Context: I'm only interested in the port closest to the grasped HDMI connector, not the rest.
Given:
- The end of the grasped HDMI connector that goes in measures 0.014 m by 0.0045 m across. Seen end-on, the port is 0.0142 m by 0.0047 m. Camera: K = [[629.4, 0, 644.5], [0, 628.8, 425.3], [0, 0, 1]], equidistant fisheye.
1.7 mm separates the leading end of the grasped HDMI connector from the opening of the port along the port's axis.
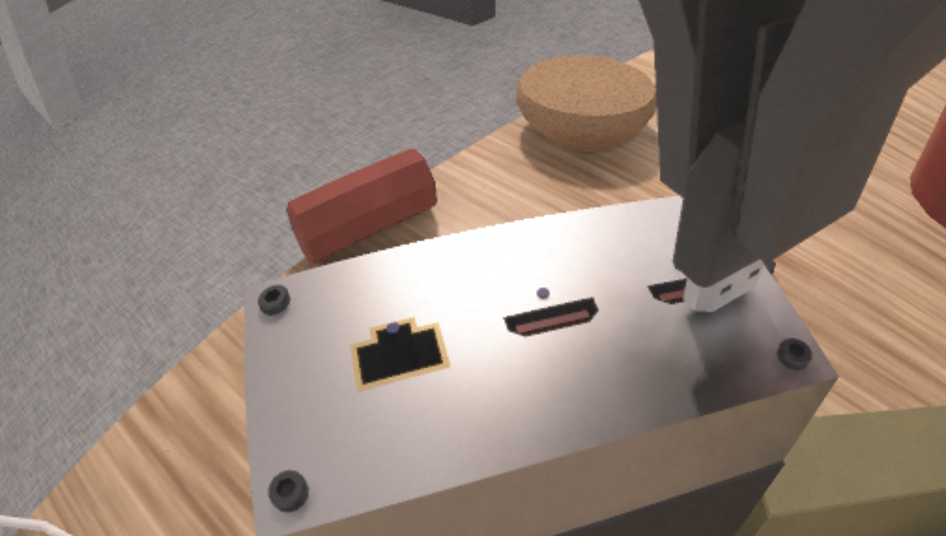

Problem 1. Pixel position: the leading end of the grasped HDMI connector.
[725, 290]
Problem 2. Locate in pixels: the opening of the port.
[693, 288]
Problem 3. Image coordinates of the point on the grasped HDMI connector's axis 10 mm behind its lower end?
[737, 245]
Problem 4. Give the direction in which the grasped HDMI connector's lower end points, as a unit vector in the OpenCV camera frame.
[-0.09, 0.51, 0.86]
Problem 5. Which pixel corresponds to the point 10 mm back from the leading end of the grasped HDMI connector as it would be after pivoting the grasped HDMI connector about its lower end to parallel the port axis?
[741, 244]
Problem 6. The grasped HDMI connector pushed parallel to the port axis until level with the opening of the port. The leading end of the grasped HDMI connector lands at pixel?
[722, 297]
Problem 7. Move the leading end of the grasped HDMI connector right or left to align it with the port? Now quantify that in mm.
left, 4.9 mm
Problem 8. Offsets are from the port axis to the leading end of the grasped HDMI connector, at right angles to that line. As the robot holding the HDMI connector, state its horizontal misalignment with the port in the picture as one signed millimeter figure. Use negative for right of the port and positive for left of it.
-4.9 mm
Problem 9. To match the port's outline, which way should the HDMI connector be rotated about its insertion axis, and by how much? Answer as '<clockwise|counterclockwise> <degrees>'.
clockwise 16.8
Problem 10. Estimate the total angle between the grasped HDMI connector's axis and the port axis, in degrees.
3.4°
